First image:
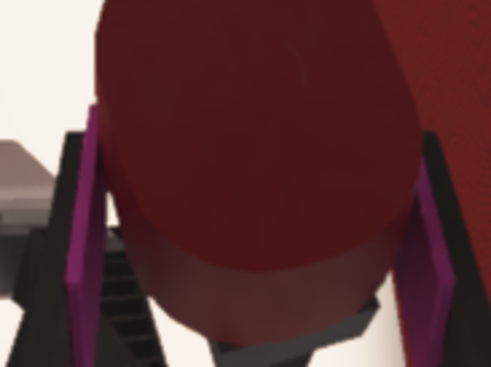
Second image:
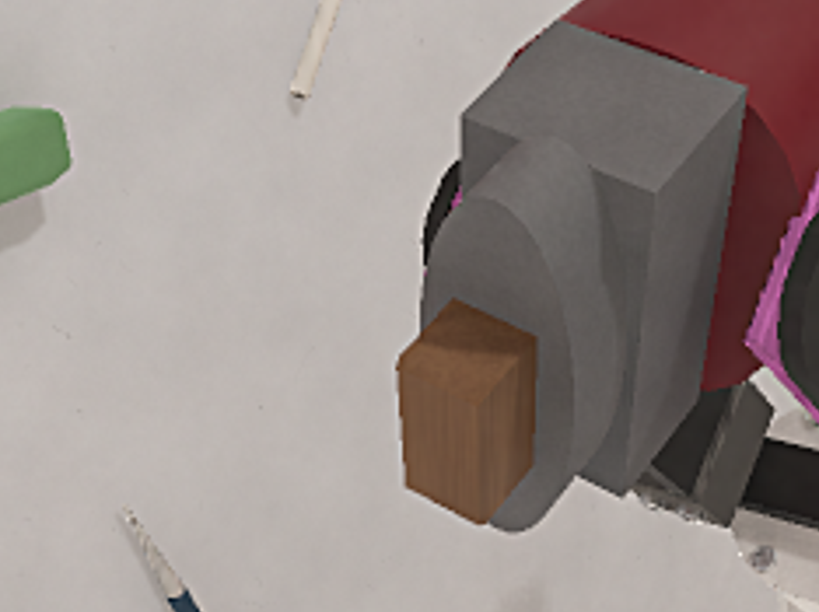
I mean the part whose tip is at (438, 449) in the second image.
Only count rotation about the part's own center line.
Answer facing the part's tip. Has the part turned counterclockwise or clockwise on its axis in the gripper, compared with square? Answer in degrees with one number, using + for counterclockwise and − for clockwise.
-16
